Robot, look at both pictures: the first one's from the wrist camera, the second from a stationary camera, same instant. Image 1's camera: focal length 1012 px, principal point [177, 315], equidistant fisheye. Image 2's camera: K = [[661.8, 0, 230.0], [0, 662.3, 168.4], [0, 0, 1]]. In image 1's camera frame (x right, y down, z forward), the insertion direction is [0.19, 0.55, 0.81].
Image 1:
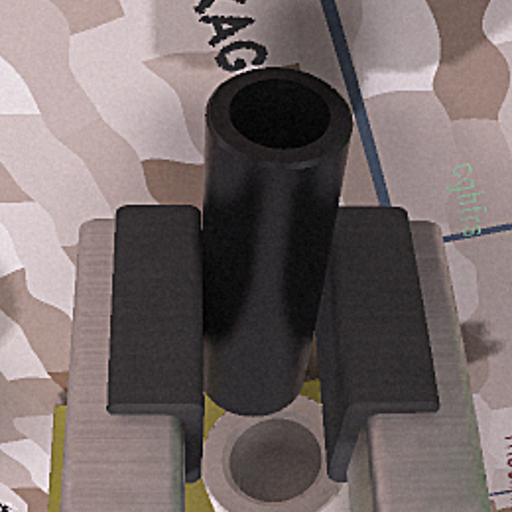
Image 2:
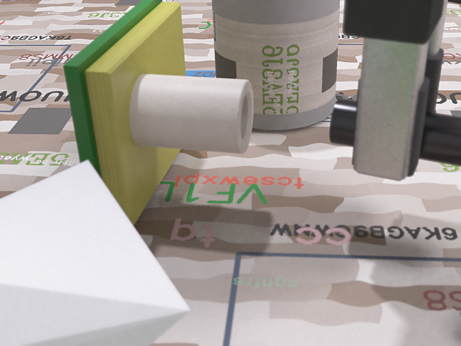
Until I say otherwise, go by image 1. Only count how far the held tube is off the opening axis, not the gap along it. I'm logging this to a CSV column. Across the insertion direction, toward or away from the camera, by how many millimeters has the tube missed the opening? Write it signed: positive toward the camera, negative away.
0.9
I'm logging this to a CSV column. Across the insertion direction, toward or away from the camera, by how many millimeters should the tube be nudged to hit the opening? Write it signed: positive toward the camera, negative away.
-0.9
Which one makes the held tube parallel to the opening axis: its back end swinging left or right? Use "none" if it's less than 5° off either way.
Left
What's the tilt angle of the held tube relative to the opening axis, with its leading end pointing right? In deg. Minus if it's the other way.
-11.0
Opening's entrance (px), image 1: [274, 456]
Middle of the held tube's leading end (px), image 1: [251, 369]
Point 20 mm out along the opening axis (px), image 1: [260, 399]
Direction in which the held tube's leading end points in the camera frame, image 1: [0.00, 0.57, 0.82]
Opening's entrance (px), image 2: [246, 117]
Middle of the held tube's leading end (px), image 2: [336, 120]
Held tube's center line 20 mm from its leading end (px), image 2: [396, 130]
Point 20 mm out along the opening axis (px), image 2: [304, 121]
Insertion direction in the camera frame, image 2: [-0.97, -0.08, 0.22]
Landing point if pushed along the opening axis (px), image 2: [246, 114]
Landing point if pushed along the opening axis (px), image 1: [275, 461]
